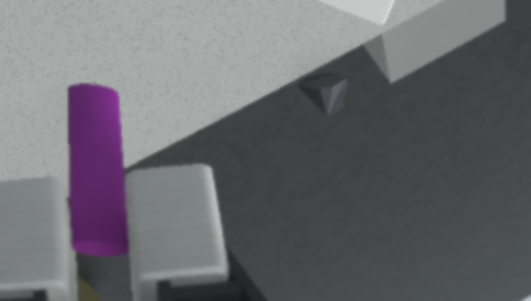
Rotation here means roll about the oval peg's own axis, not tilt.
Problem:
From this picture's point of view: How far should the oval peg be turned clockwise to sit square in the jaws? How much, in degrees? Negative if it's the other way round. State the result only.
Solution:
-18
